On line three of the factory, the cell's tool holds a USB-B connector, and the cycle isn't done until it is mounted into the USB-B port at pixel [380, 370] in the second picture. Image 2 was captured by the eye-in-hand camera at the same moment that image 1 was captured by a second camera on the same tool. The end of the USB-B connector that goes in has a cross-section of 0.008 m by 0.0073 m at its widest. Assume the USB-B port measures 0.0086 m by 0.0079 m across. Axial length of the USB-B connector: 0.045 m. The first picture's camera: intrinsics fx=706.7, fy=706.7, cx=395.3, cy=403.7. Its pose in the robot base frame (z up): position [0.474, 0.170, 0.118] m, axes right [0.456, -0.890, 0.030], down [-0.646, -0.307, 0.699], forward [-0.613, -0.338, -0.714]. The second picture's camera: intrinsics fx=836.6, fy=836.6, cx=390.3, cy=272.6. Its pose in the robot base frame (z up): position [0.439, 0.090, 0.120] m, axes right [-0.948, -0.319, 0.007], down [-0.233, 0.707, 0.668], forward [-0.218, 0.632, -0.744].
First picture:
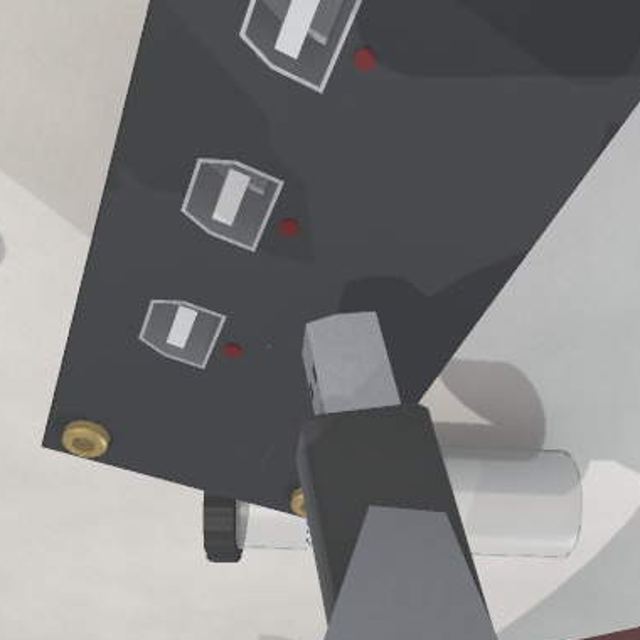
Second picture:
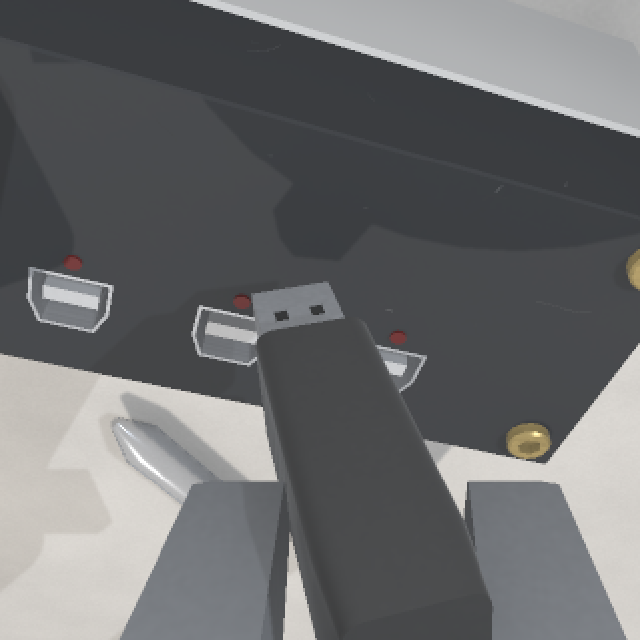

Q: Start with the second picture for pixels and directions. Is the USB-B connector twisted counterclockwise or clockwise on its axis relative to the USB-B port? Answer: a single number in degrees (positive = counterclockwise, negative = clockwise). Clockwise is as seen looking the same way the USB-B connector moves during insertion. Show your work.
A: Across its tip, its midline runs from [255, 323] to [329, 310]
Matched to the USB-B port, that would run from [255, 312] to [328, 321]
So it's rolled about 19° counterclockwise
Final answer: 19

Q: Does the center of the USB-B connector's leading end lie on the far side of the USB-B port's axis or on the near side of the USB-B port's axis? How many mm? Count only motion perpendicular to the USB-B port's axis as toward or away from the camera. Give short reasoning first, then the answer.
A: The second picture: tip at [292, 317], USB-B port at [380, 370]
The first picture: tip at [336, 334], USB-B port at [180, 331]
Let g be the gap along the axis, d the offset away from the second picture's camera, and s the offset to the right in the second picture
s ≈ -10.5 mm
In the second picture it looks -5.6 mm out along the axis: 0.75 g + 0.66 d + 0.04 s = -5.6
In the first picture it looks 15.6 mm across the axis (right is positive): -0.98 d + 0.2 s = 15.6
Solving: g = 9.0 mm, d = -18.1 mm
Final answer: near side, 18.1 mm

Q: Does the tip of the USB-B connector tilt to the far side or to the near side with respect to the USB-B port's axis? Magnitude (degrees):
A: far side, 16°

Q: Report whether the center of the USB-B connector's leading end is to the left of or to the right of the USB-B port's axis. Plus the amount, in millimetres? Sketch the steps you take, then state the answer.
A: Tip at [292, 317], USB-B port at [380, 370]
Gap along the axis ≈ 9.0 mm
Pushed straight in, it lands at [299, 261]
Its miss has a component of 86.7 px left
Scale that way ≈ 8.26 px/mm
Offset = 86.7 / 8.26 = 10.5 mm
Final answer: left, 10.5 mm
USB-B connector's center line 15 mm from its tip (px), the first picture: [366, 458]
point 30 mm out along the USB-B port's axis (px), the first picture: [120, 533]
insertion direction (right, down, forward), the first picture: [-0.03, -0.70, 0.71]
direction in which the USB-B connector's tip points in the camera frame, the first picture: [-0.23, -0.86, 0.45]
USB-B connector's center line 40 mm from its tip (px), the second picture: [398, 614]
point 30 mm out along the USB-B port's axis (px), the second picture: [380, 592]
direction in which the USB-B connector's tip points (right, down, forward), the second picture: [-0.27, -0.44, 0.86]
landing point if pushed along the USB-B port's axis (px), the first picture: [339, 286]

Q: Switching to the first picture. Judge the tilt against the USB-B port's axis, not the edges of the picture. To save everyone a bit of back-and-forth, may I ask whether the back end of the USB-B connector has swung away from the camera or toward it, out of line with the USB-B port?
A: Away

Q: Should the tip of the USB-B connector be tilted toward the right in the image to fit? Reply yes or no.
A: yes

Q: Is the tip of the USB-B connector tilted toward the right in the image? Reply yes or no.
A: no
